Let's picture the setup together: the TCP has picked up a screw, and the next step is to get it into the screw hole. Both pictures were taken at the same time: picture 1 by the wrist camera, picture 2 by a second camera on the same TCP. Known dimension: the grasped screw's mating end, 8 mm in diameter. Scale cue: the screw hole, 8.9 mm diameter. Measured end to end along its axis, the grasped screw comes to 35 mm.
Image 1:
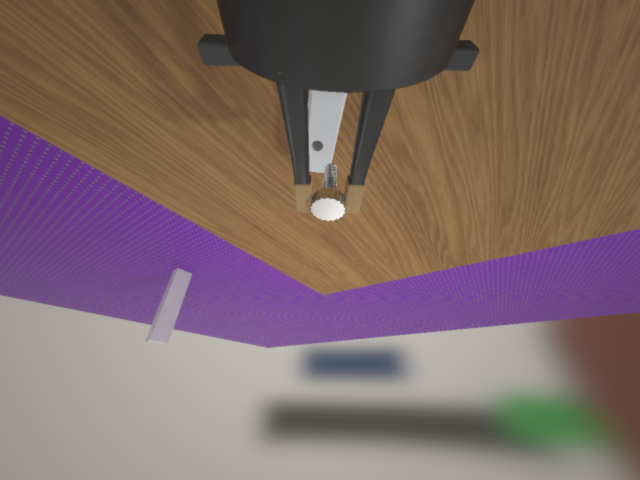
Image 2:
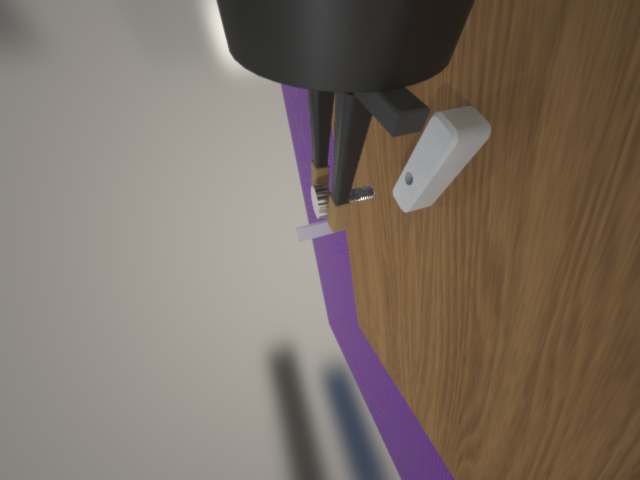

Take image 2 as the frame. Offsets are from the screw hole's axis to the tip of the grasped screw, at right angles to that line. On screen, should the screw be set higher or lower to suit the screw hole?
higher
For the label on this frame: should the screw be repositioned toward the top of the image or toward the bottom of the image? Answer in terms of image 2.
Top
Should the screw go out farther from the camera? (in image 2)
Yes
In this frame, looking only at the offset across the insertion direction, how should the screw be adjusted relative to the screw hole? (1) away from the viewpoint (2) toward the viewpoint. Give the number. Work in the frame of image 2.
1
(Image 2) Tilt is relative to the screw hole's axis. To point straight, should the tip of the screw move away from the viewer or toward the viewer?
away
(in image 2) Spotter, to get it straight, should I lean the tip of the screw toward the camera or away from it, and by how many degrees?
Away from the camera, 2°
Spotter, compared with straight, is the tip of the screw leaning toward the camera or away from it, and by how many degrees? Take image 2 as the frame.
Toward the camera, 2°
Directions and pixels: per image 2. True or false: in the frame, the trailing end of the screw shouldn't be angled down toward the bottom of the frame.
False
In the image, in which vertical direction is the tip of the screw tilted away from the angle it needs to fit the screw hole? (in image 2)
Down
